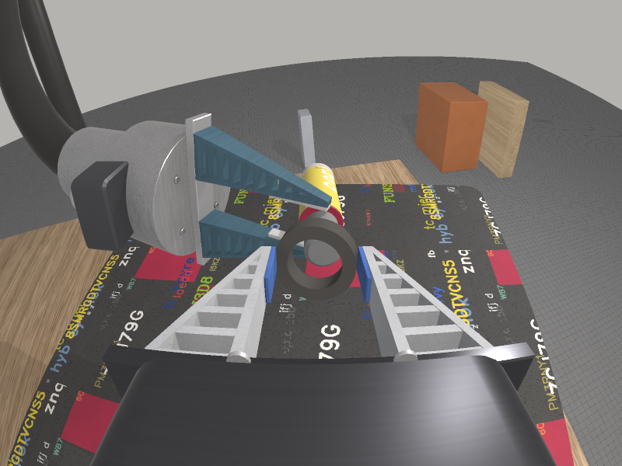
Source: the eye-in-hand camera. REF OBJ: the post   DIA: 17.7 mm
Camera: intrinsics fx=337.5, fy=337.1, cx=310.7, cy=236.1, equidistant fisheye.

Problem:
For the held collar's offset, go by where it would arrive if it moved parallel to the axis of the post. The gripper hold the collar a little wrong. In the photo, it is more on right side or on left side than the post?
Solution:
Left side
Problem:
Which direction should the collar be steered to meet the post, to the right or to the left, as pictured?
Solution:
It should be steered to the right.
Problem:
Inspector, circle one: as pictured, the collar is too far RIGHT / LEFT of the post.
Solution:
Left
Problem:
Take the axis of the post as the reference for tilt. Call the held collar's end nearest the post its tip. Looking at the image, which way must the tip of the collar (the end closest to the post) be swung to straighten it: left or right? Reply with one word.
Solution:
left
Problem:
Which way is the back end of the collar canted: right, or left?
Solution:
It's canted left.
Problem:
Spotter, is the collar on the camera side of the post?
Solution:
Yes
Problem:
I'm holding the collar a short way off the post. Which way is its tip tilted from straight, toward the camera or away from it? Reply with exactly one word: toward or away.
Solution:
away
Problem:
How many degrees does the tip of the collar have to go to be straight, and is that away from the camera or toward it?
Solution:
5°, toward the camera
